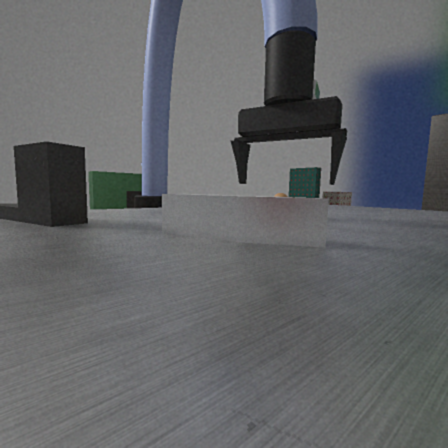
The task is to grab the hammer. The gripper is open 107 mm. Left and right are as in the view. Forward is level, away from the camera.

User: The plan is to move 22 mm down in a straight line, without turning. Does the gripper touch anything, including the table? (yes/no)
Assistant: no
